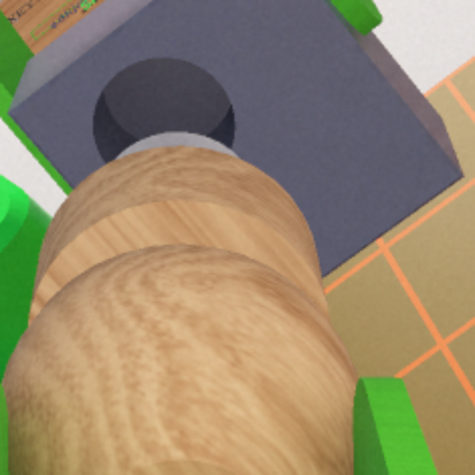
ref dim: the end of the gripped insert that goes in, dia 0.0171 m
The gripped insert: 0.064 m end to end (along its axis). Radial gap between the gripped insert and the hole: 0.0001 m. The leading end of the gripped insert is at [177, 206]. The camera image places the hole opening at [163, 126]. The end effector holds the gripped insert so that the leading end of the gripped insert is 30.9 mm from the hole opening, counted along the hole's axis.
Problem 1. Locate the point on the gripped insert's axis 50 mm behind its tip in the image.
[180, 446]

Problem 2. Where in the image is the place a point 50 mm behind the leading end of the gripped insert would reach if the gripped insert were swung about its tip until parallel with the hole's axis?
[160, 430]

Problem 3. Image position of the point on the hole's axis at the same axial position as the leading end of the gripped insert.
[153, 215]

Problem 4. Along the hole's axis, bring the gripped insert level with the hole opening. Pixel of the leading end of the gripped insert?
[184, 117]

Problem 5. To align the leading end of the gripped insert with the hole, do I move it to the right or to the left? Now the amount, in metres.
Left, 0.0024 m

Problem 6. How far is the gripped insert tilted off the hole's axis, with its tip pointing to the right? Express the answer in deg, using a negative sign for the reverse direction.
-2

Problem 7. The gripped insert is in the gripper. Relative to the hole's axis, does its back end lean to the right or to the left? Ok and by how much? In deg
Right, 2°

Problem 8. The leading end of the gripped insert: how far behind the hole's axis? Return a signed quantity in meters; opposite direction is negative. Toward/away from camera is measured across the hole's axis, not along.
-0.0013

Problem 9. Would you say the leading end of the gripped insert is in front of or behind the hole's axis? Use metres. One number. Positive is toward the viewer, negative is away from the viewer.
0.0013

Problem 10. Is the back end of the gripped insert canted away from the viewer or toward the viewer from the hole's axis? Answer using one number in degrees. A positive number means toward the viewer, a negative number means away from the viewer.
-1

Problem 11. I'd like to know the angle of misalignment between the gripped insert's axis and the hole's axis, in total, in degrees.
2°
